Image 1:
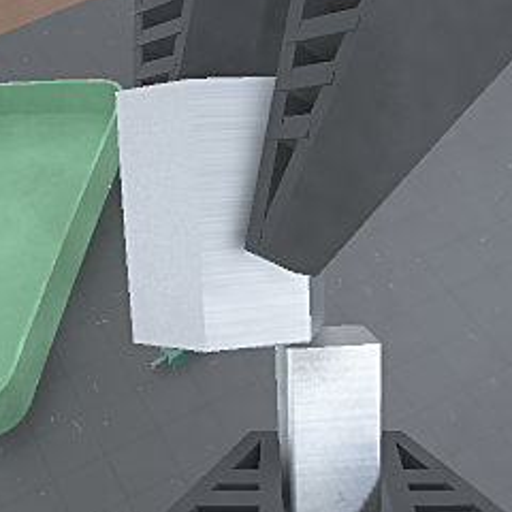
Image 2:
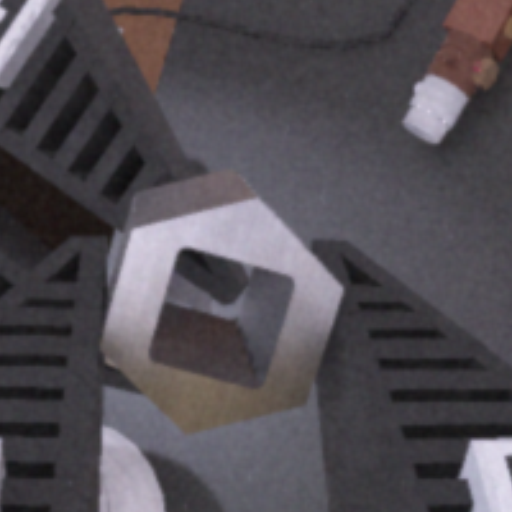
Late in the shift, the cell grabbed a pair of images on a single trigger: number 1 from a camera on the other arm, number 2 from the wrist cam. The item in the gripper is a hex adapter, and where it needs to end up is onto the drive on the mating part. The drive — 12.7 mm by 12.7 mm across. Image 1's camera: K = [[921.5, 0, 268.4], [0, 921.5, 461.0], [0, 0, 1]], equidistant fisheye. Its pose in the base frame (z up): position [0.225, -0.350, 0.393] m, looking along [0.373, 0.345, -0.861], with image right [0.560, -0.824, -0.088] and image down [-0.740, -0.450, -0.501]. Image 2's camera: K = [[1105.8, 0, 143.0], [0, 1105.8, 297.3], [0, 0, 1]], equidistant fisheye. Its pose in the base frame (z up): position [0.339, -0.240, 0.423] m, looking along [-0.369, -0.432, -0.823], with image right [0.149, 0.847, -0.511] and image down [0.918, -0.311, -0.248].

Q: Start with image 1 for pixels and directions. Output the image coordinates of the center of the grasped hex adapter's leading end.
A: (232, 333)
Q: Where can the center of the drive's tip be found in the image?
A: (326, 336)
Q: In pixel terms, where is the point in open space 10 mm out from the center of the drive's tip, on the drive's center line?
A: (324, 263)
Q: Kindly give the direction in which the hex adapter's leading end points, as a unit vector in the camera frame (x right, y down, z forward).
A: [0.05, 0.95, 0.32]
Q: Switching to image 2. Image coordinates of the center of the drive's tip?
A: (155, 338)
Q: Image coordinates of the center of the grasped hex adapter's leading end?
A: (204, 263)
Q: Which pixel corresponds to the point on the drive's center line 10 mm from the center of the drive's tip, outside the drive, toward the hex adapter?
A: (154, 357)
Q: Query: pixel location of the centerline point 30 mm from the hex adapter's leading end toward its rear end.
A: (219, 312)
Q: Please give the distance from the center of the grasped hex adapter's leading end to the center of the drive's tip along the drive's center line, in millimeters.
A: 1 mm
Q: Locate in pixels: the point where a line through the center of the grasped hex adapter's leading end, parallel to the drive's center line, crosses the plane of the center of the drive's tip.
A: (204, 261)
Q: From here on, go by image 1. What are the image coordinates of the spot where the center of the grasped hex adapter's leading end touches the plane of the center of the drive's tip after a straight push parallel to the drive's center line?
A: (232, 340)
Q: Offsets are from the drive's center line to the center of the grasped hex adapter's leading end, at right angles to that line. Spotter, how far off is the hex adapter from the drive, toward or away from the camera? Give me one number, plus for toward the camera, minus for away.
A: +1 mm
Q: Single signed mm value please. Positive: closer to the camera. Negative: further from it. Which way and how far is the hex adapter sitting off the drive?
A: 1
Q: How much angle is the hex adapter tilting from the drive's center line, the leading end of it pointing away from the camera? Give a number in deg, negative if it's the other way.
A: -2
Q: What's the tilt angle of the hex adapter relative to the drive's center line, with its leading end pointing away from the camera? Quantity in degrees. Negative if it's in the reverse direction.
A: -2
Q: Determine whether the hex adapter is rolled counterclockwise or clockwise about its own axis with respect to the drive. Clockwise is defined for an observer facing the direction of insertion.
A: counterclockwise
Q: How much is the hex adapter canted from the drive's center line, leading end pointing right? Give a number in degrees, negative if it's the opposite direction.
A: 1
